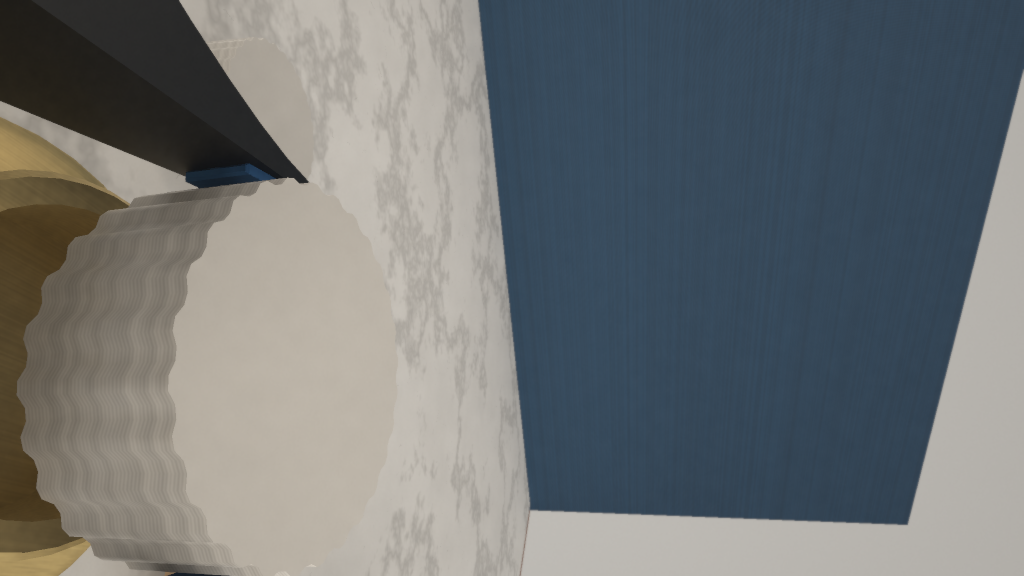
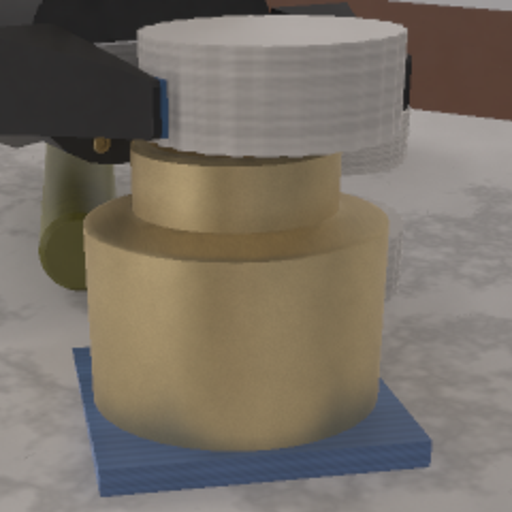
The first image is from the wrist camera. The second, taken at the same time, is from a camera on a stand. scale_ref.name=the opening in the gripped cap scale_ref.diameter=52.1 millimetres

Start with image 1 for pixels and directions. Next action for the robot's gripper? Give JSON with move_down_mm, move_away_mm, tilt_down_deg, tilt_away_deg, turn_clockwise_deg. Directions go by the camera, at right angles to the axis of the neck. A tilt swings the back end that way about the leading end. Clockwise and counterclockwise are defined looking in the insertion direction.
{"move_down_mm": -3.0, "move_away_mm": -17.6, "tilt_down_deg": 0, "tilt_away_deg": 0, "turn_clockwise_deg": 0}
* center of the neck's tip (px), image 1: x=74, y=357
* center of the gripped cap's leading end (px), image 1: x=201, y=373
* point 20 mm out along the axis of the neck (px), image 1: x=199, y=352
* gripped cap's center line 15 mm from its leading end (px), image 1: x=283, y=370
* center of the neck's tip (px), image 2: x=235, y=139
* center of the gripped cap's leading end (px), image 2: x=269, y=129
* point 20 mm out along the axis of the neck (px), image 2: x=235, y=49
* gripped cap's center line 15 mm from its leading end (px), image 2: x=271, y=58
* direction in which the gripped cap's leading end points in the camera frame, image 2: [0.02, 0.88, 0.48]
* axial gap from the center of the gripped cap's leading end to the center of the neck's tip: 5.1 mm
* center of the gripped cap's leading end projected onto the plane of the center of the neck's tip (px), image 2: x=269, y=153
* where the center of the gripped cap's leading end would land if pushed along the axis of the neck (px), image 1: x=175, y=374
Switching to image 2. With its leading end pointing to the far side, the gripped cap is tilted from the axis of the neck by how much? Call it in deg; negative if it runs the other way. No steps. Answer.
0
